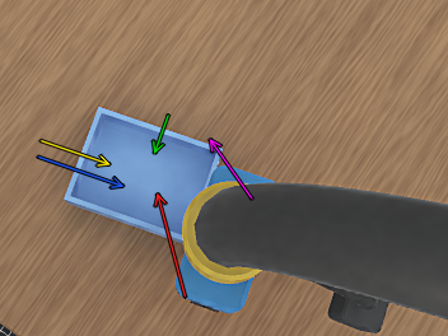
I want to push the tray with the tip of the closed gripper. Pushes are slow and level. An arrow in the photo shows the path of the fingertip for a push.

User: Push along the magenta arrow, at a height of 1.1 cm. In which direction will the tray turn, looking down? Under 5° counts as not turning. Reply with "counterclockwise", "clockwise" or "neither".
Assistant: counterclockwise
